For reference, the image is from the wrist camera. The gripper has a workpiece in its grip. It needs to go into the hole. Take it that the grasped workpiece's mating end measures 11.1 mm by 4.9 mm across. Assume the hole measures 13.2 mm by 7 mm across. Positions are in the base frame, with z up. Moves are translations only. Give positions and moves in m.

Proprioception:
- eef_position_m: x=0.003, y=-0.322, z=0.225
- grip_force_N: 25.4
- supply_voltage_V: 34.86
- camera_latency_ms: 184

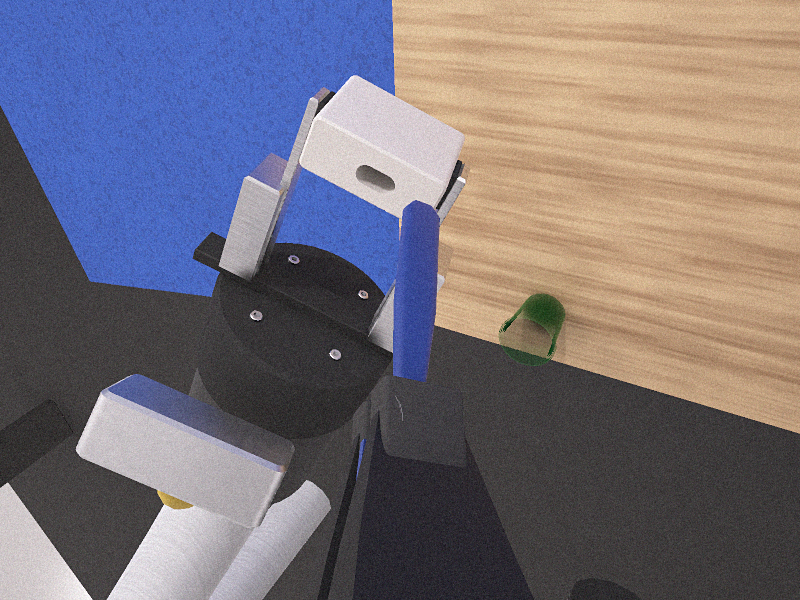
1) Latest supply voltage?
34.86 V
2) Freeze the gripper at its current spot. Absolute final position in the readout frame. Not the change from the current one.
x=0.003, y=-0.322, z=0.225
